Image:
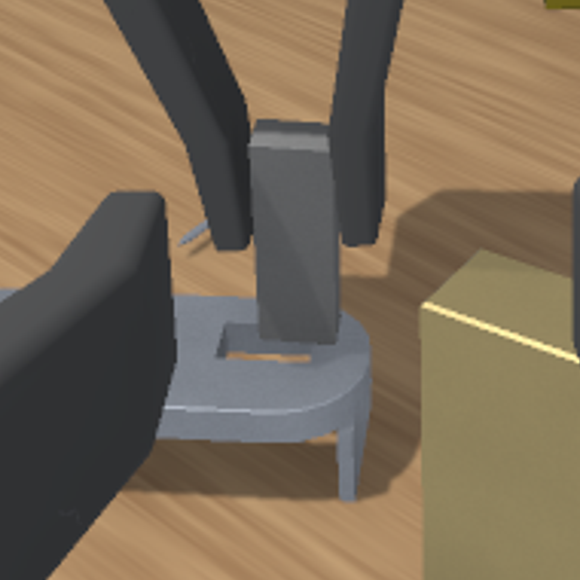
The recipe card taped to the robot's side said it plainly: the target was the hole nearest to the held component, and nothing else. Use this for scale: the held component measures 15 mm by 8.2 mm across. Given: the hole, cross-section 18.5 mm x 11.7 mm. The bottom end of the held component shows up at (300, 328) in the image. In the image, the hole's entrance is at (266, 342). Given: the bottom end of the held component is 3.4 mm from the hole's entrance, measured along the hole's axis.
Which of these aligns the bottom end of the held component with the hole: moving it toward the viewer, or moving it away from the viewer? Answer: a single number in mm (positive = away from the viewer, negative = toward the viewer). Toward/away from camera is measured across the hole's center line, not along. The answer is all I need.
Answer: 1.0

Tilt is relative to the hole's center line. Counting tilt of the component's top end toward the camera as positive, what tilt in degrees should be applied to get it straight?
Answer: -7°

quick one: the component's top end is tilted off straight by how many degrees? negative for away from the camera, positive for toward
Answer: +7°
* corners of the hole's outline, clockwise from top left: (225, 322), (316, 326), (308, 362), (214, 358)
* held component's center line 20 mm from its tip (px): (298, 251)
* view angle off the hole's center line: 53°
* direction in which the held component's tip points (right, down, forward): [-0.01, 0.77, 0.64]
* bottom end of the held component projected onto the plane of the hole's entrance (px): (301, 342)
